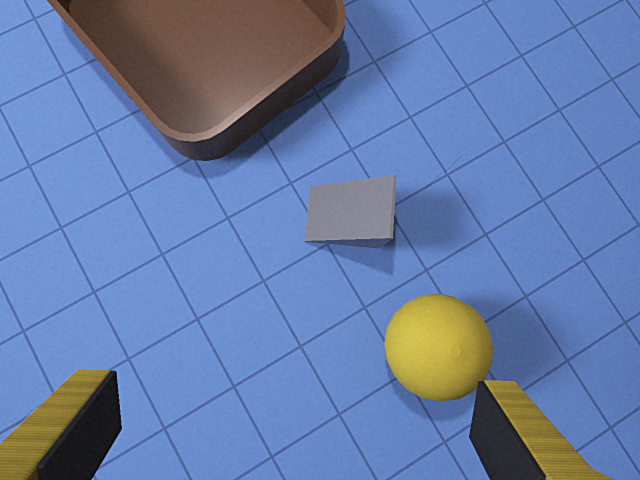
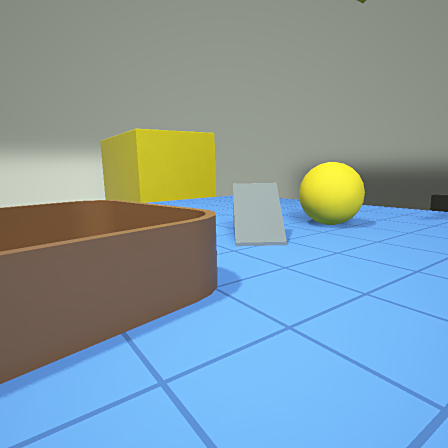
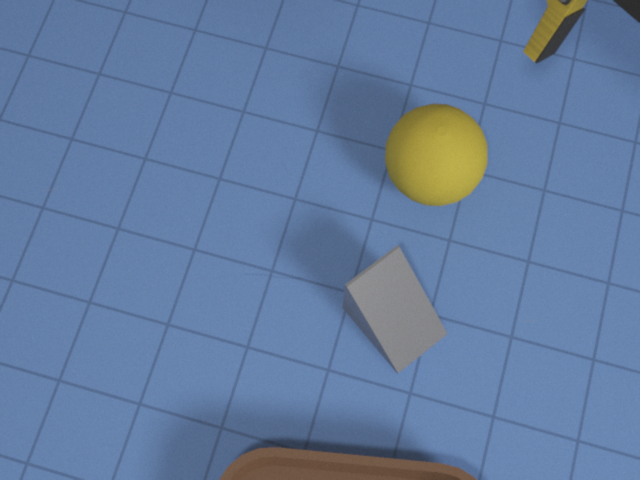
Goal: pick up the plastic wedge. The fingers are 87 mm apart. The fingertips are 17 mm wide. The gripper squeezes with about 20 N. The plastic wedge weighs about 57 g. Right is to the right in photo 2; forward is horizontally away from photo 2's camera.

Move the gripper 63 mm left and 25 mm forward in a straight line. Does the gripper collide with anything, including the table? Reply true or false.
false
